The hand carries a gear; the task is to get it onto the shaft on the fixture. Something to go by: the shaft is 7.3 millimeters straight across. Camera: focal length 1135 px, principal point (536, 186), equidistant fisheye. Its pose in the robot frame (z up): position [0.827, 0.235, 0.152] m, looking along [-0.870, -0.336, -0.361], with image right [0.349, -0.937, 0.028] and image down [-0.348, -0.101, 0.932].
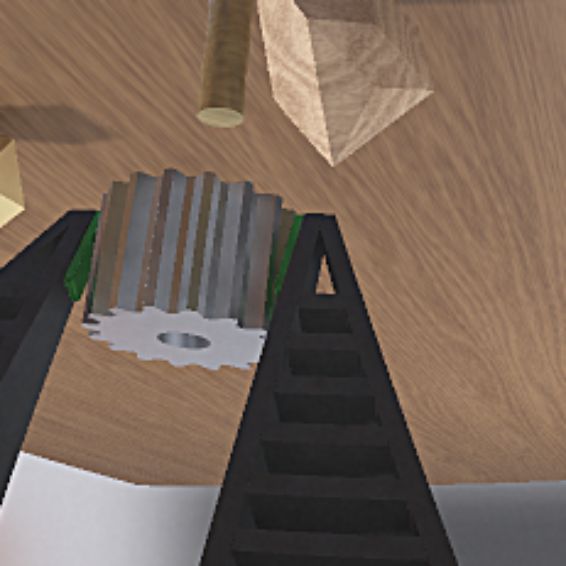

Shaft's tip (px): (220, 117)
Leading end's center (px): (200, 211)
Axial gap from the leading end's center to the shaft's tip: 14.5 mm
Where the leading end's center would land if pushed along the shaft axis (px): (207, 125)
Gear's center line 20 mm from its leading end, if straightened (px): (192, 339)

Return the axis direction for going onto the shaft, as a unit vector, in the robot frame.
[0.00, 0.00, -1.00]

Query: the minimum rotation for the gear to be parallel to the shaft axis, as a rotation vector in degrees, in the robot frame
[4, -3, 0]

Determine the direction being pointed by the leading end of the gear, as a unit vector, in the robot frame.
[-0.05, -0.06, -1.00]

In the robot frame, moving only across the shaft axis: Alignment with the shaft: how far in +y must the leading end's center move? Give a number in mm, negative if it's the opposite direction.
-1.7

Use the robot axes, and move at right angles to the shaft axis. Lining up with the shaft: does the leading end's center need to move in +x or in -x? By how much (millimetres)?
+x, 3.5 mm

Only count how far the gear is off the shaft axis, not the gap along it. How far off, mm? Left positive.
1.9 mm

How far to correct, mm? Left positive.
-1.9 mm

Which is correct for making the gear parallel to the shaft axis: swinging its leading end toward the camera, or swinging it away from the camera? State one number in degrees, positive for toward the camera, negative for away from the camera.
3

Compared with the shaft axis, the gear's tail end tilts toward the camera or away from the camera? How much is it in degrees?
Toward, 3°

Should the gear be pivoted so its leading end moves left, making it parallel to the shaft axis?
Yes

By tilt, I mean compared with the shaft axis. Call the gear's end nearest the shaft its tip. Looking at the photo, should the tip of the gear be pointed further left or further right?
It should be pointed further left.

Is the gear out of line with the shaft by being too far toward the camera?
No

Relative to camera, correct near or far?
Near
